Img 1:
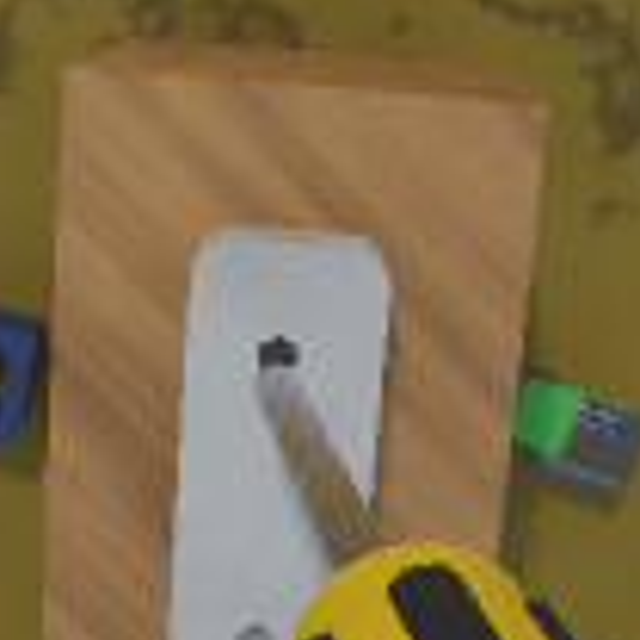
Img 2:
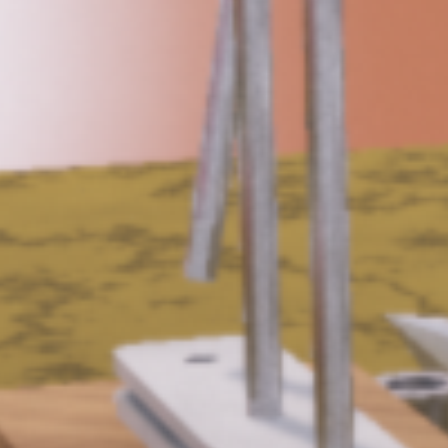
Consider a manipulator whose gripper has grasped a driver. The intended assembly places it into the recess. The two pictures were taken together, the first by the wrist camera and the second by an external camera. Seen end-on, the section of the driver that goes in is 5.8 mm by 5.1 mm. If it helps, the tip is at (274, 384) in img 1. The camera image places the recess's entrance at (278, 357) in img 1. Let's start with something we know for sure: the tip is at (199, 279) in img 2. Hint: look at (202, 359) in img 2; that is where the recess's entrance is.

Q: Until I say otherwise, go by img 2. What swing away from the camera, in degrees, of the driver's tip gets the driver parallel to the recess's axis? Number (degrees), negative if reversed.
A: 2
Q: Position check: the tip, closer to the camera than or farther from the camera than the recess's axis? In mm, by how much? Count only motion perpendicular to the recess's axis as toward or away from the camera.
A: 0.1 mm farther
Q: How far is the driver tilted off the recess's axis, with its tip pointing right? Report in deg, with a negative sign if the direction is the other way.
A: -10
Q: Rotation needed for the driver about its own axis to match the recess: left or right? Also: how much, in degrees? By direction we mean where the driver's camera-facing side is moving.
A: Can't tell exactly from this view: somewhere between 9° left and 26° right. A closer look or another angle would help.
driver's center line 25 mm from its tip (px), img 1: (304, 443)
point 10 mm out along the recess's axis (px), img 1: (275, 376)
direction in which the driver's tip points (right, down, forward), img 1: [-0.14, -0.27, 0.95]
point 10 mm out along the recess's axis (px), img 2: (200, 301)
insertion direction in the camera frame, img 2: [0.02, 0.98, 0.17]
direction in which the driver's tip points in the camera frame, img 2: [-0.14, 0.98, 0.12]
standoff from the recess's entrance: 13.7 mm
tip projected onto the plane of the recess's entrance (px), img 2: (202, 359)
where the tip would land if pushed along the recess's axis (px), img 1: (278, 357)
